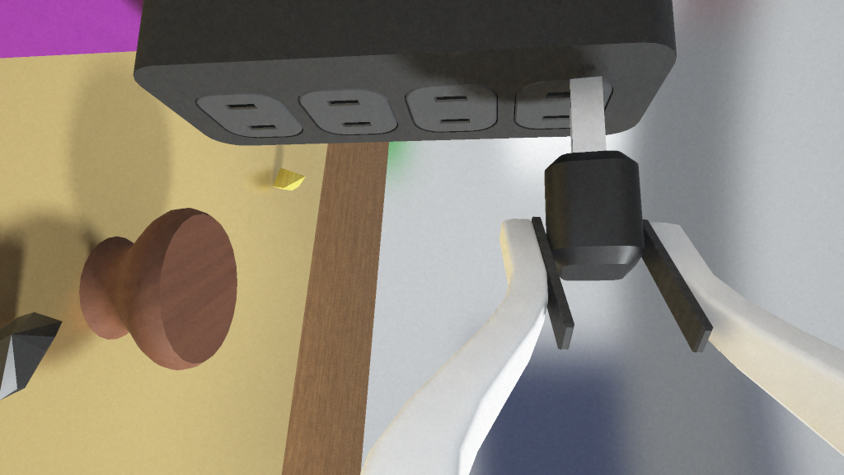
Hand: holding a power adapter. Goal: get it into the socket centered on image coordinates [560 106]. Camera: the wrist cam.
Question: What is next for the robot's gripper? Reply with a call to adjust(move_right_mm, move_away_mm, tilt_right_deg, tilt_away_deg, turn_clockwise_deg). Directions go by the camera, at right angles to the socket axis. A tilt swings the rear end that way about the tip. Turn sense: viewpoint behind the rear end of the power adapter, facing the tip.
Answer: adjust(-5.4, 10.6, 0, 2, 6)

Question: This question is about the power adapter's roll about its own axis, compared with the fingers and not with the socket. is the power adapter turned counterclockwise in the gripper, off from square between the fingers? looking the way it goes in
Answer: yes

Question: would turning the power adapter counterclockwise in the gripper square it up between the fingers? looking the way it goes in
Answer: no

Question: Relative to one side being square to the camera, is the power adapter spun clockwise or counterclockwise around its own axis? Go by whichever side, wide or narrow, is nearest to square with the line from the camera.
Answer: clockwise
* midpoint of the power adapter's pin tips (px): x=584, y=92
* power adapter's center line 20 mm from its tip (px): x=589, y=180
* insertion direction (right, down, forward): [0.02, -0.98, 0.21]
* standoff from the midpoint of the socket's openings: 2.1 mm
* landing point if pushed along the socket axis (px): x=584, y=84
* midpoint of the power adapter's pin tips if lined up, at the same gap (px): x=560, y=115
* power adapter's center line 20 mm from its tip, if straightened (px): x=588, y=181
